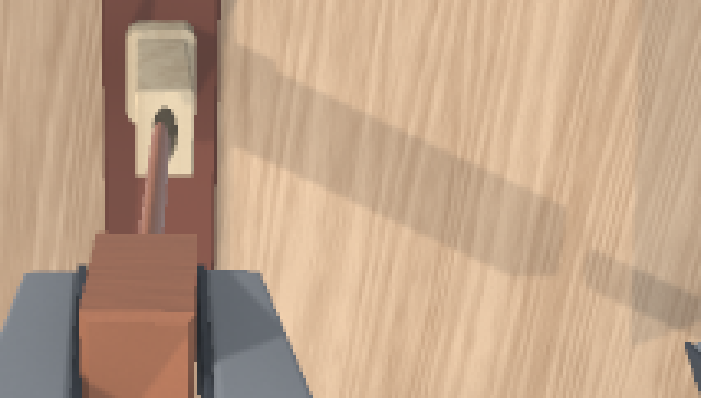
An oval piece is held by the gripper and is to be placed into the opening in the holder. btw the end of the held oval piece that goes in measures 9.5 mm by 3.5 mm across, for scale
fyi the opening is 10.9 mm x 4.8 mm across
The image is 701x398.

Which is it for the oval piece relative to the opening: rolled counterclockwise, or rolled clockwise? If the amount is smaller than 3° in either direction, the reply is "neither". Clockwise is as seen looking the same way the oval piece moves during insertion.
neither
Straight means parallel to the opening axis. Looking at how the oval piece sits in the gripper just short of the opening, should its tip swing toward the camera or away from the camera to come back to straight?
Its tip should swing 3° toward the camera.
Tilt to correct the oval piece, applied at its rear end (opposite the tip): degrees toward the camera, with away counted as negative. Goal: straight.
-3°
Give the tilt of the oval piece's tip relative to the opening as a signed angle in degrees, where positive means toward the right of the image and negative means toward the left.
+2°
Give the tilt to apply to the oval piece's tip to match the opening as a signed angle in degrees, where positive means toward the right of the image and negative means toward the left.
-2°
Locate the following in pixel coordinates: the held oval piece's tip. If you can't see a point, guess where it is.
(160, 147)
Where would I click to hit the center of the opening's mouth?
(164, 134)
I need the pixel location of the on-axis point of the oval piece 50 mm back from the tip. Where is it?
(150, 244)
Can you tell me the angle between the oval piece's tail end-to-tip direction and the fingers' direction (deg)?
20°
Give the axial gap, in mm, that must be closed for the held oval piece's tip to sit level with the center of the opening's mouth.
7 mm
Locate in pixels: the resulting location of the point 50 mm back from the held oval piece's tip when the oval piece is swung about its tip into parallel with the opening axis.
(165, 257)
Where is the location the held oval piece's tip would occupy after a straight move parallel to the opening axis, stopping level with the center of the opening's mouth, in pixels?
(159, 134)
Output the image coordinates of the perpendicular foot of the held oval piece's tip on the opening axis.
(165, 147)
